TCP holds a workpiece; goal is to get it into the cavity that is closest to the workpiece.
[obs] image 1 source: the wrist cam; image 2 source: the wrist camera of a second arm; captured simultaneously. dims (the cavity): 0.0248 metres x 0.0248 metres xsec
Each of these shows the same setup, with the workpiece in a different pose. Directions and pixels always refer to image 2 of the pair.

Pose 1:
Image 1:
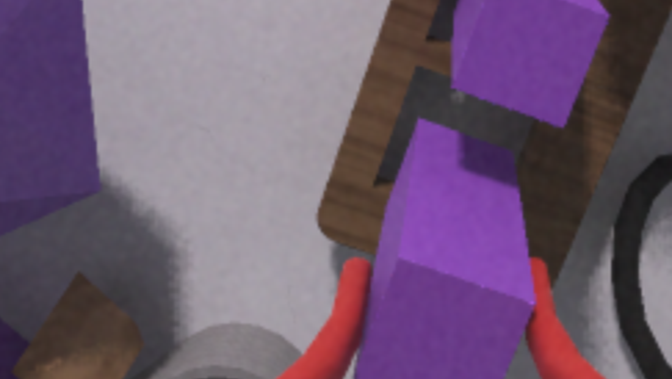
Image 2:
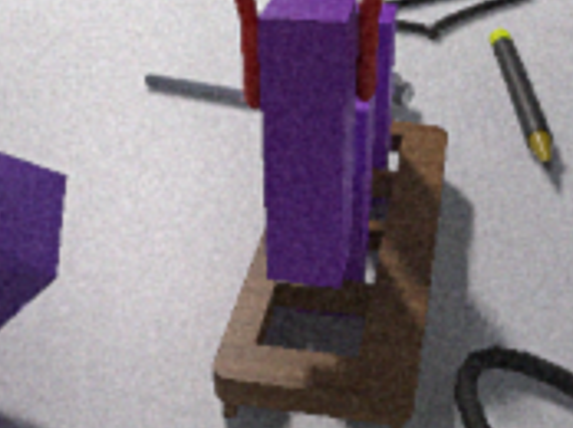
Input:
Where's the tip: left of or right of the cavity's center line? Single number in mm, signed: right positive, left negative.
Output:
-1.3
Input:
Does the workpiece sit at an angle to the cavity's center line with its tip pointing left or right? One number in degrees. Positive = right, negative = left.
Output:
0
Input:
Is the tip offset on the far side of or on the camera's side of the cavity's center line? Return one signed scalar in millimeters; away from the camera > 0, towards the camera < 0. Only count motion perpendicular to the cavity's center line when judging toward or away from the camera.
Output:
-0.6
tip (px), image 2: (309, 262)

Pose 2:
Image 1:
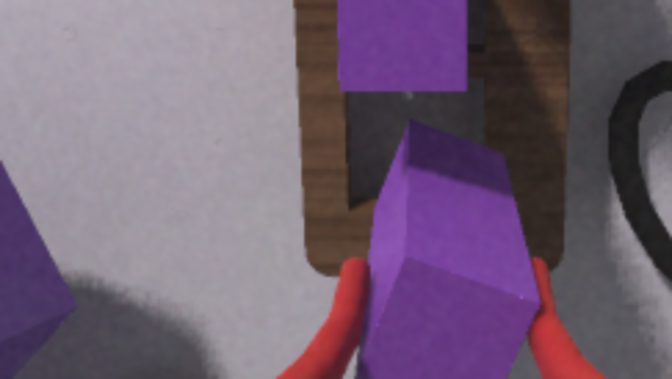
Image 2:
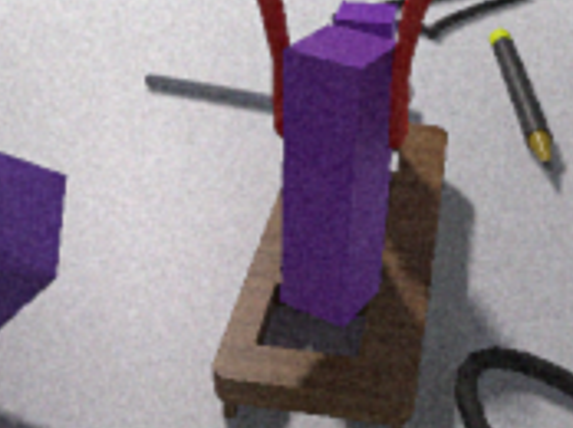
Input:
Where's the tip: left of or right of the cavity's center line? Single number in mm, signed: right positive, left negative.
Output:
+3.6
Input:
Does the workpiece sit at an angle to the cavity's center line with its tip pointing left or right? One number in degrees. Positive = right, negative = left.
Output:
-1
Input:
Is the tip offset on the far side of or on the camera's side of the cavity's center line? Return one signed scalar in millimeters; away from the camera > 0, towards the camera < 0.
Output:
-3.9
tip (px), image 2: (330, 295)

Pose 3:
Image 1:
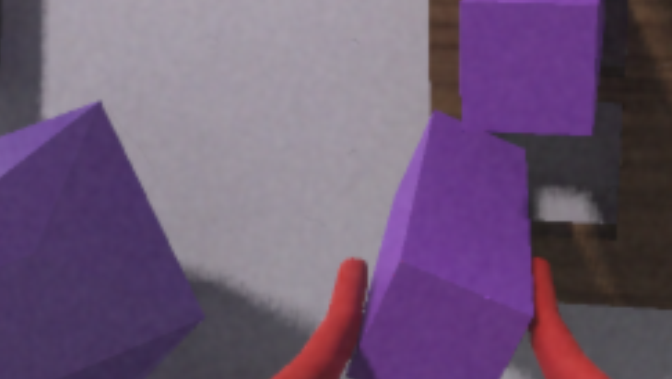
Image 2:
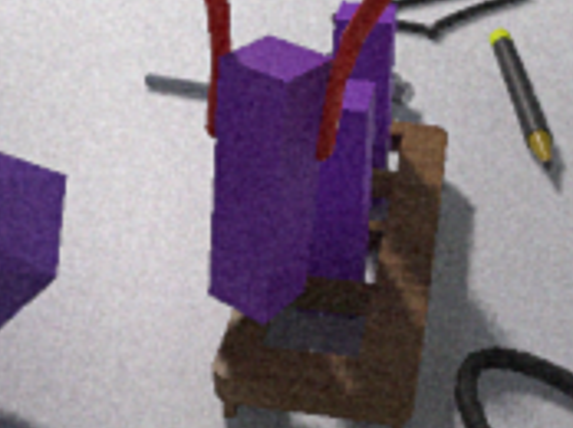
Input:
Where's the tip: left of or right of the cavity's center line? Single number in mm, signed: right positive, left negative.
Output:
-14.2
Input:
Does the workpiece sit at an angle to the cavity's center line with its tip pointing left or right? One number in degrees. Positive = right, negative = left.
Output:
-6
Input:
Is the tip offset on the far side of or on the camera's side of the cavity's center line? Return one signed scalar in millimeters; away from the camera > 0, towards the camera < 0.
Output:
+3.6
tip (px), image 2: (256, 293)

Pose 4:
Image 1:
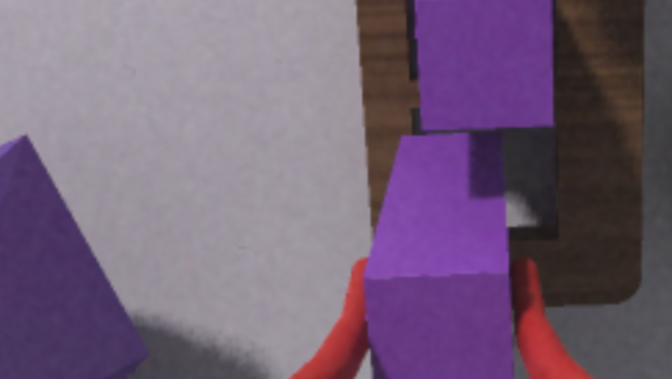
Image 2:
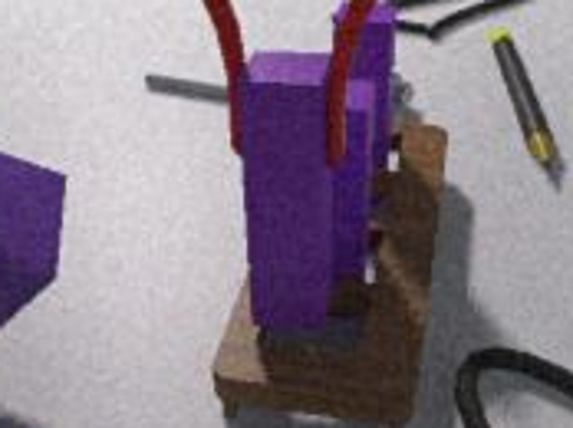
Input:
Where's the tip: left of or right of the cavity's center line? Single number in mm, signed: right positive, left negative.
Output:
-5.4
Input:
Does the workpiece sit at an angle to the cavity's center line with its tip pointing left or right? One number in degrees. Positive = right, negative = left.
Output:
+1
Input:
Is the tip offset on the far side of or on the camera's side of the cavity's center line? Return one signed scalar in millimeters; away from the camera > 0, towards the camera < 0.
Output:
+1.0
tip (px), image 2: (292, 306)

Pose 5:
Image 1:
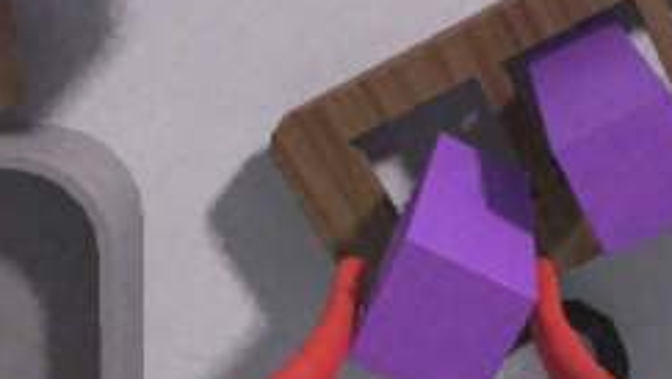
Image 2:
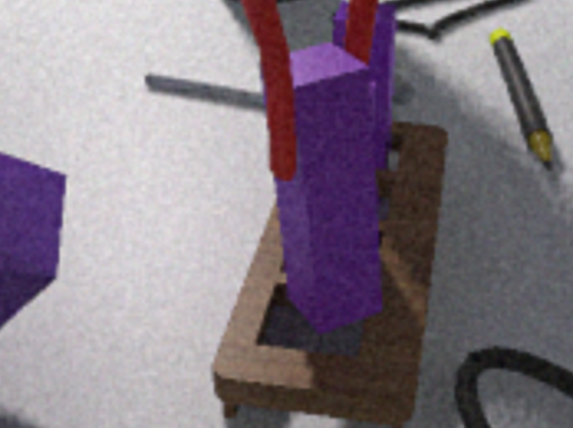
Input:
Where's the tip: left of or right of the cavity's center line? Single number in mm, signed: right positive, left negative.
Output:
+4.8
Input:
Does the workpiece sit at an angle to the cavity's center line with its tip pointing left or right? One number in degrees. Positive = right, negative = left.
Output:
+5
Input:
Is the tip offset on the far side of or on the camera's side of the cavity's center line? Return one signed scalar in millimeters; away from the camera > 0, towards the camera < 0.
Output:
+0.6
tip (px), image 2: (334, 304)

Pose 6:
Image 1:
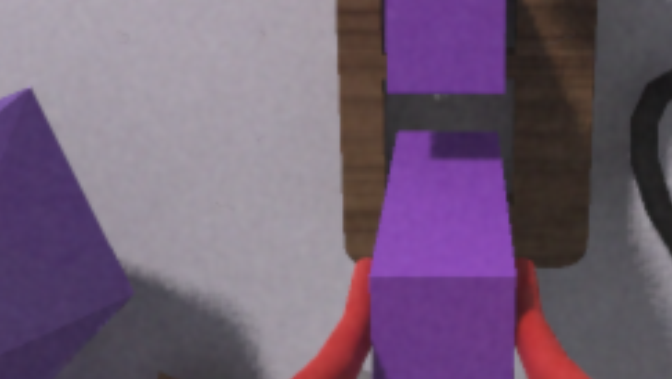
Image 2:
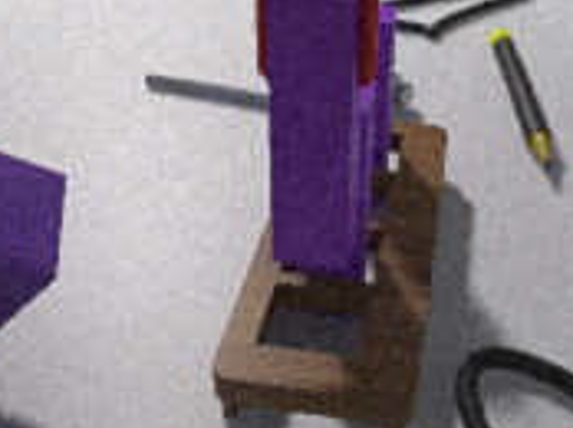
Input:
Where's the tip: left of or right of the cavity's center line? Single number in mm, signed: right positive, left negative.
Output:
0.0
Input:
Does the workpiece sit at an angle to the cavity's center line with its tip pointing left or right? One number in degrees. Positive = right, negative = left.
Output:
0
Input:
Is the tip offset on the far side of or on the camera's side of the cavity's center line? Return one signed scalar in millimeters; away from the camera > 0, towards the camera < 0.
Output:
0.0
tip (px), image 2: (315, 244)
